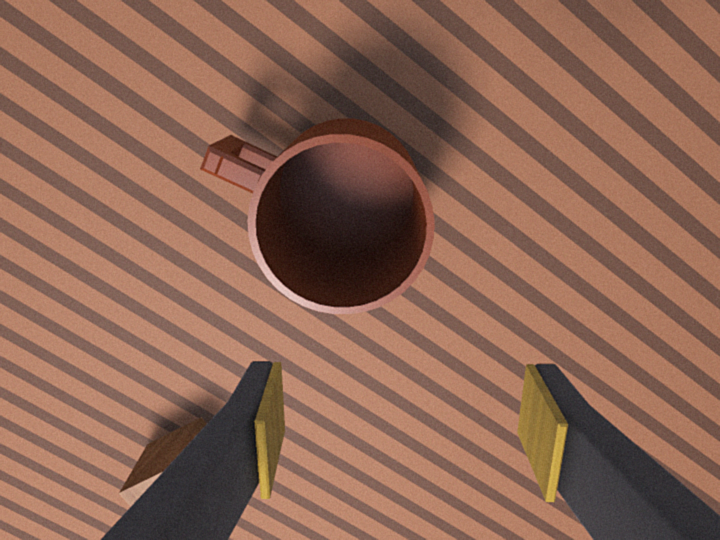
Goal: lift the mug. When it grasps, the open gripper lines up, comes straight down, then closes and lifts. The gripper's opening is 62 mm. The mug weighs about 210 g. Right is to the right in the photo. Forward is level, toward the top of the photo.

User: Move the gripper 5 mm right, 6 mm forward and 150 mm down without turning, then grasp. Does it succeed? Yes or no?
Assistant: Yes

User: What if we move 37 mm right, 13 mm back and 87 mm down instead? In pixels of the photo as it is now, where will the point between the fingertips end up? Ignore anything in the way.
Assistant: (475, 306)

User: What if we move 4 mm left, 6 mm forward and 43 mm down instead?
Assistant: (383, 308)
